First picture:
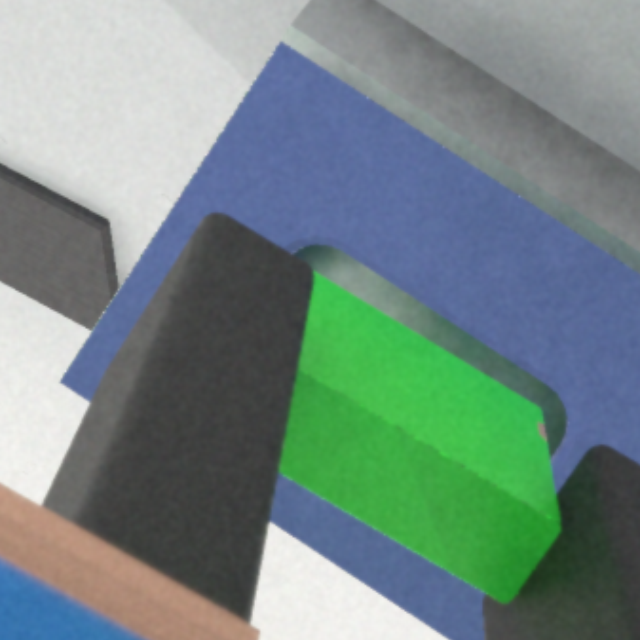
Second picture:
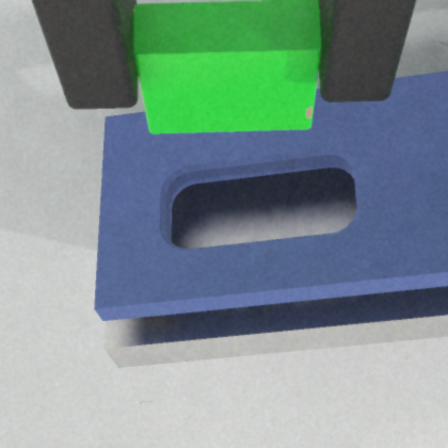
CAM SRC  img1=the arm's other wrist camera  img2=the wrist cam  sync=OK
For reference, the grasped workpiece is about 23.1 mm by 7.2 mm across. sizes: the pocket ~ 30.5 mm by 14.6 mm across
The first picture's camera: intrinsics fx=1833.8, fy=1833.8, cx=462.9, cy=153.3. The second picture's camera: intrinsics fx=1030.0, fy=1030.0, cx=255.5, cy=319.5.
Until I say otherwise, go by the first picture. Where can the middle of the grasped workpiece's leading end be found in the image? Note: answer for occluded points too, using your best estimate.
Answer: (399,373)
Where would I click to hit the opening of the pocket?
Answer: (400,386)
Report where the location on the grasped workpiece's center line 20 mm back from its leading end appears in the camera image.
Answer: (396,475)
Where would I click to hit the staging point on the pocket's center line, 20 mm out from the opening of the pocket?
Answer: (383,414)
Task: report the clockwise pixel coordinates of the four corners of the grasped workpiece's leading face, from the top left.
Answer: (300,262), (545,410), (496,480), (252,335)
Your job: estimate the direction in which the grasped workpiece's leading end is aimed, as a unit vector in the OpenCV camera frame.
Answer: [-0.02, -0.24, 0.97]
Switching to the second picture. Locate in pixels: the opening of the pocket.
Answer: (258,198)
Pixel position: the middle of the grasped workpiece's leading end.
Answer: (229,108)
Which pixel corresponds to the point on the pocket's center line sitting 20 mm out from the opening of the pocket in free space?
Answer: (233,121)
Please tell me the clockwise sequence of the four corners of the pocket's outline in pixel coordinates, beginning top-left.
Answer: (165,171), (352,148), (358,227), (163,249)
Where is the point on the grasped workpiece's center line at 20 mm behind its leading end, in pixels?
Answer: (227,32)
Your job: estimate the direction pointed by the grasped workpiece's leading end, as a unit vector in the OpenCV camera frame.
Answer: [-0.01, 0.28, 0.96]
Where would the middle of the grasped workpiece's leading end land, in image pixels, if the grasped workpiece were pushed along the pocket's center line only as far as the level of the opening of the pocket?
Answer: (253,182)
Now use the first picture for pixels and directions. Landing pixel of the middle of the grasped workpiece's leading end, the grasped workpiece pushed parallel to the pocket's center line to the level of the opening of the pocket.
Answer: (413,352)
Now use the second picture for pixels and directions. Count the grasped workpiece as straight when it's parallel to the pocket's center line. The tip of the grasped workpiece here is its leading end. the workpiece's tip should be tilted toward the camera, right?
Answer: yes
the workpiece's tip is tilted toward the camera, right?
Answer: no
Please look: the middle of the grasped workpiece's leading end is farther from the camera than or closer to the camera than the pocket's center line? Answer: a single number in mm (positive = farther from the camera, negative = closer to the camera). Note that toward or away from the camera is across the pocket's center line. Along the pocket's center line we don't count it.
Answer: 3.3
